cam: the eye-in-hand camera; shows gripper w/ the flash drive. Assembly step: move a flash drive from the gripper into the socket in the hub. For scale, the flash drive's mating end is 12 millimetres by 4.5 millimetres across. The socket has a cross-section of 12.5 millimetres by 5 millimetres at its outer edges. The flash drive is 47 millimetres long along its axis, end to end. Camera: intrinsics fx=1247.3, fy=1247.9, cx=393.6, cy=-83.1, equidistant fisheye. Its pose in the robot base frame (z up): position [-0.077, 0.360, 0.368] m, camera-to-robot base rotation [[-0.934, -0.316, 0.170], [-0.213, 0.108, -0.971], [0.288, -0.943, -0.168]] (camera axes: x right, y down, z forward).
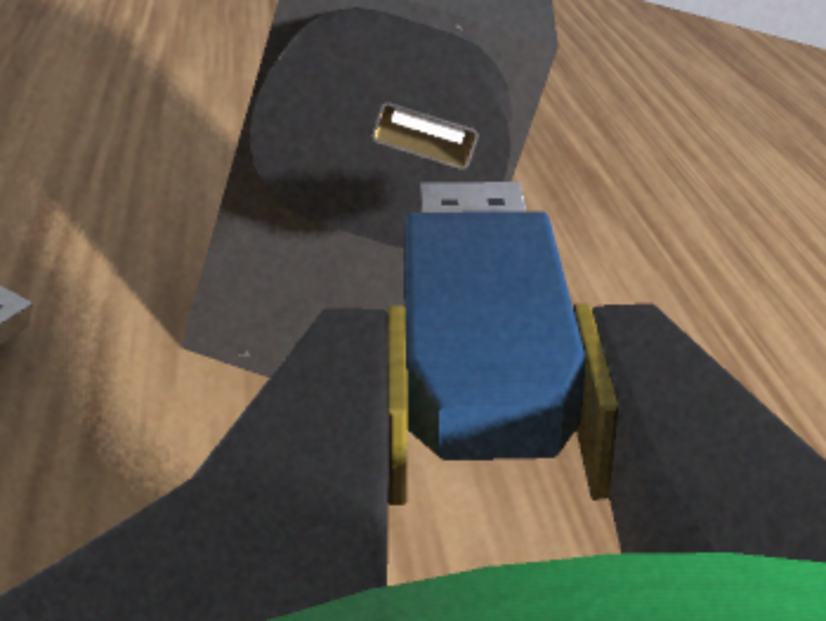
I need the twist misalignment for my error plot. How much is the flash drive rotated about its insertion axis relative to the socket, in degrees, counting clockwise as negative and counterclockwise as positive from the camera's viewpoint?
17°
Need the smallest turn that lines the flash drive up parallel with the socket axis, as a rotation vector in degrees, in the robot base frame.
[2, 0, -6]
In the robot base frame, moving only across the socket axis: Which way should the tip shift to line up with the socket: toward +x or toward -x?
+x
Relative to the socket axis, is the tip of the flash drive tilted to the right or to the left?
Left
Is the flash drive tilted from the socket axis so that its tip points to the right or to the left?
Left
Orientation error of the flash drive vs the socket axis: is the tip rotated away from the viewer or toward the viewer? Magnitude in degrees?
3° toward
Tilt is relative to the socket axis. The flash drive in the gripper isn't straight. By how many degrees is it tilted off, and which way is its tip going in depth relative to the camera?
3°, tip toward the camera
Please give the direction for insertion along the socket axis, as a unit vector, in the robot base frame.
[0.12, -0.99, 0.00]
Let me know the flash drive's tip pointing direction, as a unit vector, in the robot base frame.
[0.23, -0.97, 0.04]
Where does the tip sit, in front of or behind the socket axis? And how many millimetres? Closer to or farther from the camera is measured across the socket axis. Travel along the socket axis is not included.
1.6 mm behind
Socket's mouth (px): [425, 135]
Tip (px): [469, 198]
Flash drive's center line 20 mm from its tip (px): [480, 280]
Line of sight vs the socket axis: 19°
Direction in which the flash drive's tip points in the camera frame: [0.00, -0.22, 0.98]
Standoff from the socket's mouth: 15.6 mm
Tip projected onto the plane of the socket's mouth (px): [474, 155]
